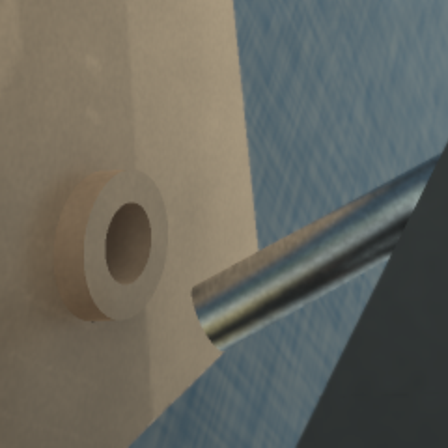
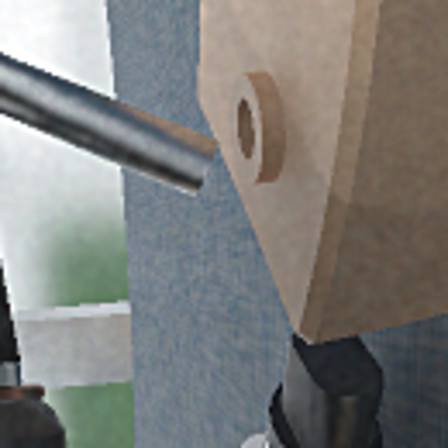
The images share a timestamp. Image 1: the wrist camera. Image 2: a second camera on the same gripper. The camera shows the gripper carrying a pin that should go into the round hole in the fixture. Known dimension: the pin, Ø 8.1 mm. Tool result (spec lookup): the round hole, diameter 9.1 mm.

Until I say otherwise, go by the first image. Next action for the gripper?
Tilt the pin's rear end 27° toward the bottom of the picture and 11° toward the viewer, pivoting on its leading end. Shift the pin 8.6 mm toward the top of the picture and 3.8 mm toward the viewer. Then guide it straight in.
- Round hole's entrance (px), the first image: (129, 243)
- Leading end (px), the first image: (209, 318)
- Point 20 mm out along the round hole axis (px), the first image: (297, 234)
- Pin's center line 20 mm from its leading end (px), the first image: (368, 230)
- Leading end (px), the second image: (206, 168)
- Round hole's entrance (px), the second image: (245, 129)
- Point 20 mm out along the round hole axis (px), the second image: (112, 143)
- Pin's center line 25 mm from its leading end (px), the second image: (38, 99)
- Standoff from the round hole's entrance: 8.3 mm
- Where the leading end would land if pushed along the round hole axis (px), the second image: (264, 161)
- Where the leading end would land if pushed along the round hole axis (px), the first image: (141, 320)

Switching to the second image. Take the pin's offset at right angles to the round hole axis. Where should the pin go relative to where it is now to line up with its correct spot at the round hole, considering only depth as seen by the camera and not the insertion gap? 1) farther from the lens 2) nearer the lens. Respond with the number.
1

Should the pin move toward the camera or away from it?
away
